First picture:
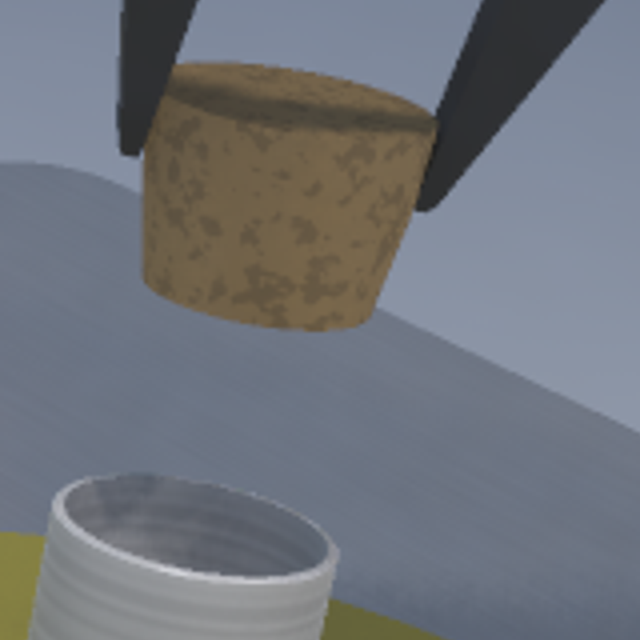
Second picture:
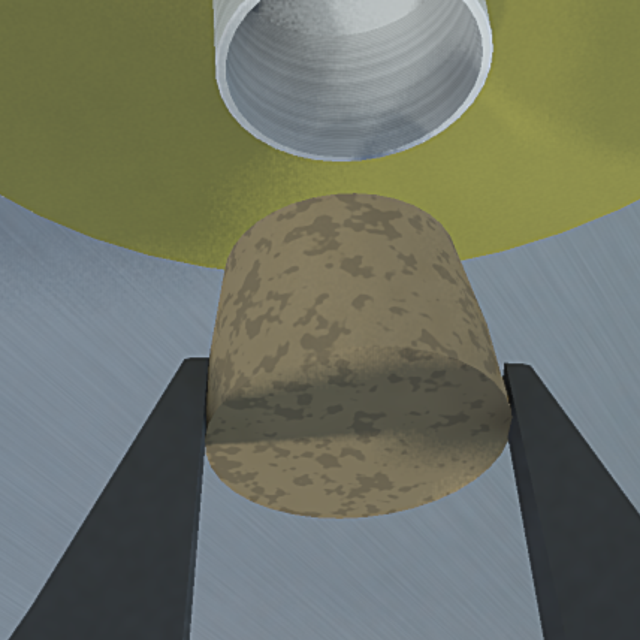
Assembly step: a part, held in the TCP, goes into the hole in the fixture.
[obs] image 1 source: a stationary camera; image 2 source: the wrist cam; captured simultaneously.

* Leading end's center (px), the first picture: (256, 293)
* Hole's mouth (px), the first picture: (195, 525)
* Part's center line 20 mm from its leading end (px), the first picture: (286, 136)
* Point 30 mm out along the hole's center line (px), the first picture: (242, 296)
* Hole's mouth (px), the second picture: (353, 66)
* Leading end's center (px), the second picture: (340, 273)
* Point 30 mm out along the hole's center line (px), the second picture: (373, 241)
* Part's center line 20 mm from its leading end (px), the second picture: (354, 406)
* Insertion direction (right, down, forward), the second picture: [-0.04, -0.82, 0.58]
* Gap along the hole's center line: 28.5 mm
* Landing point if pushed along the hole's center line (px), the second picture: (324, 109)
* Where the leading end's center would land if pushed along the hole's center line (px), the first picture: (212, 506)
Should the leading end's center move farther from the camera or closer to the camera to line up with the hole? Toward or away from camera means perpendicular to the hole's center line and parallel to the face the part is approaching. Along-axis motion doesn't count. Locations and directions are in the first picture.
Closer
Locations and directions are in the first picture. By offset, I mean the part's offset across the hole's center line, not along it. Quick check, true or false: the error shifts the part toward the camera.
False
